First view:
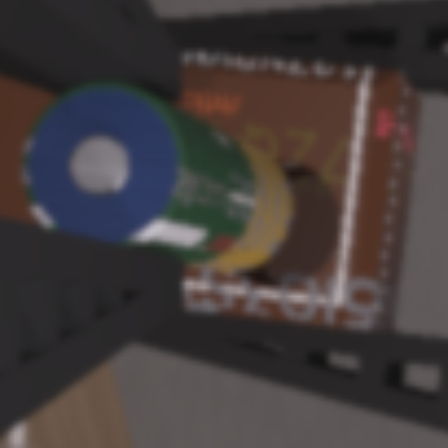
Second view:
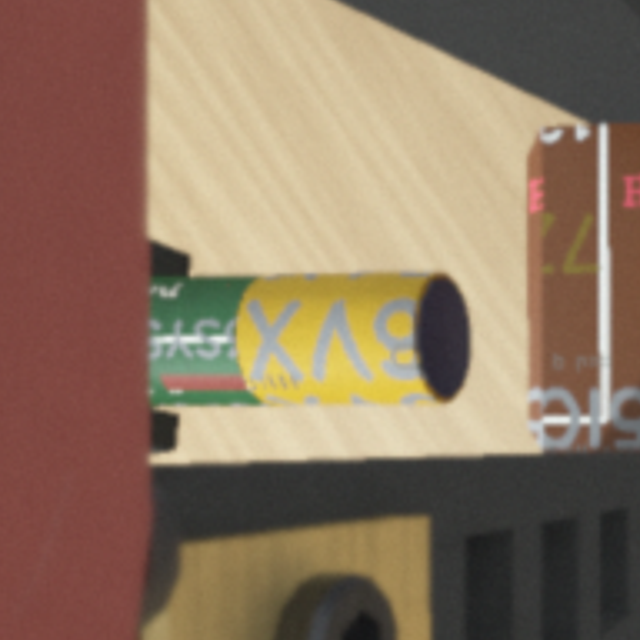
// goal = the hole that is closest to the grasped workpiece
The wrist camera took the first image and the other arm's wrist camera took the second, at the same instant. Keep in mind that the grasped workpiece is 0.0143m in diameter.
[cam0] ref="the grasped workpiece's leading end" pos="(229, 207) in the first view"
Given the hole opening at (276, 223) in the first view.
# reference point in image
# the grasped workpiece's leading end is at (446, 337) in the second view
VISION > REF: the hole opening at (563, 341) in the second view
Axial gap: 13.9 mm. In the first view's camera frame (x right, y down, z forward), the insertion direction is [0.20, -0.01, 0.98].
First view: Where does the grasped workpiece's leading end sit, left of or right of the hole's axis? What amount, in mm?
Left, 2.7 mm
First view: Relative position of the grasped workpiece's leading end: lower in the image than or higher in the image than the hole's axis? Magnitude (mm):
Higher, 1.0 mm
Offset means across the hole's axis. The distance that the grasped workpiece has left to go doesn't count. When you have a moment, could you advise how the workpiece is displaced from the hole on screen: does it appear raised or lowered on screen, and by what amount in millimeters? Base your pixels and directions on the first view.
Raised, 1.0 mm
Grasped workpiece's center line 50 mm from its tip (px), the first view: (102, 166)
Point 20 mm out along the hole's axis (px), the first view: (242, 212)
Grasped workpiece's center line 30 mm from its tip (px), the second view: (186, 341)
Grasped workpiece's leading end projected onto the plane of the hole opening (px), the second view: (572, 336)
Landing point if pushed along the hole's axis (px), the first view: (254, 215)
